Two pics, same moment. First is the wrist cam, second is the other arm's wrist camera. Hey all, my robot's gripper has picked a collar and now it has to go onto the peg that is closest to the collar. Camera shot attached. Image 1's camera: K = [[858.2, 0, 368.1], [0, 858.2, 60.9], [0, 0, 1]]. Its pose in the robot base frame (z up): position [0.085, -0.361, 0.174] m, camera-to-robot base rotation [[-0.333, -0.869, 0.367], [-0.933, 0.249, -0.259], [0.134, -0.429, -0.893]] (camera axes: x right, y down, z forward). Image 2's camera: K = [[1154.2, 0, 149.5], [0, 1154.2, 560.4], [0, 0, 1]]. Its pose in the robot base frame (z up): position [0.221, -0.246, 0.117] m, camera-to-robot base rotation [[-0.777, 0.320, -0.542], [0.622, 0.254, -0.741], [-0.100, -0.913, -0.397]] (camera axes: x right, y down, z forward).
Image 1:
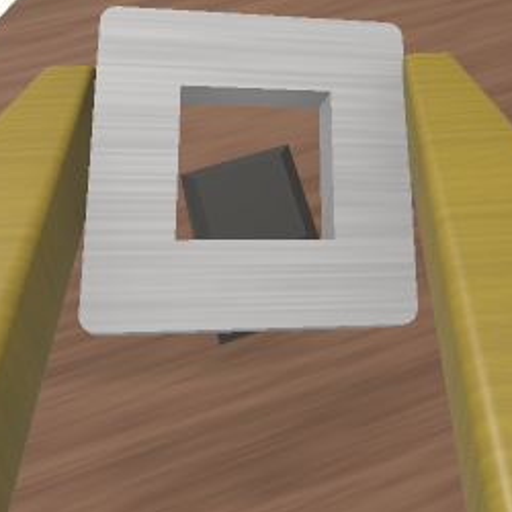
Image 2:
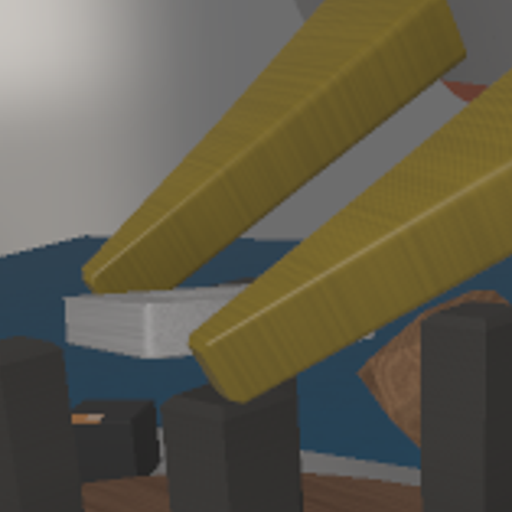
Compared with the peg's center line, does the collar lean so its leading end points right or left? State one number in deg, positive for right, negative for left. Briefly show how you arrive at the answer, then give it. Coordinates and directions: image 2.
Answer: Leading end at (213, 340)
10 mm back along its center line: (210, 269)
If it were straight, that would be at (207, 270)
The difference has a component of 3.1 px right
At about 7.14 px/mm, that's 3.1 / 7.14 = 0.4 mm
Its rear end leans asin(0.4 / 10) = 2° that way, so its leading end points left
Final answer: -2
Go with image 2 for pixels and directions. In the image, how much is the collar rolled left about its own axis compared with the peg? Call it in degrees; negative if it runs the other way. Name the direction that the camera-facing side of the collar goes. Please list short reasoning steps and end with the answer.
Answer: Across its leading end, its midline runs from (101, 350) to (316, 331)
Matched to the peg, that would run from (118, 352) to (297, 330)
So it's rolled about 16° left
Final answer: 16
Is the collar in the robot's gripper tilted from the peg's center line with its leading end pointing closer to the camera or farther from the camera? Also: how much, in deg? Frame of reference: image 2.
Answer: closer, 8 deg
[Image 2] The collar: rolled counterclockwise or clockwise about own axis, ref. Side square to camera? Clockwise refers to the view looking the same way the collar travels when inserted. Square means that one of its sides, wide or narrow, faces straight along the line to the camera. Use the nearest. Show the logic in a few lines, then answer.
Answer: Across its leading end, its midline runs from (101, 350) to (316, 331)
Square to the camera, that would run from (95, 346) to (332, 335)
So it's rolled about 25° counterclockwise
Final answer: counterclockwise
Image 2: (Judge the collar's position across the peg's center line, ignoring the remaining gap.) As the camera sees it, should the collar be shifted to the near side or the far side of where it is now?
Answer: the far side
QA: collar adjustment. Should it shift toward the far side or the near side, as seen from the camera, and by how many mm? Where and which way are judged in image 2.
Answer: Far side, 0.8 mm
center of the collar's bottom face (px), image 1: (249, 175)
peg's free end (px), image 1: (250, 207)
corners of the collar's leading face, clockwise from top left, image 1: (103, 28), (386, 44), (400, 327), (81, 336)
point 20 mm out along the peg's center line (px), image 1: (253, 151)
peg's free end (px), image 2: (225, 391)
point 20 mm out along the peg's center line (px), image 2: (214, 252)
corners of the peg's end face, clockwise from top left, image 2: (173, 394), (227, 377), (278, 387), (222, 406)
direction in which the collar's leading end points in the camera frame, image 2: [0.05, 0.96, 0.27]
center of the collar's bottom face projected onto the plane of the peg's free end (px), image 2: (217, 393)
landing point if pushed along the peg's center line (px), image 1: (248, 195)
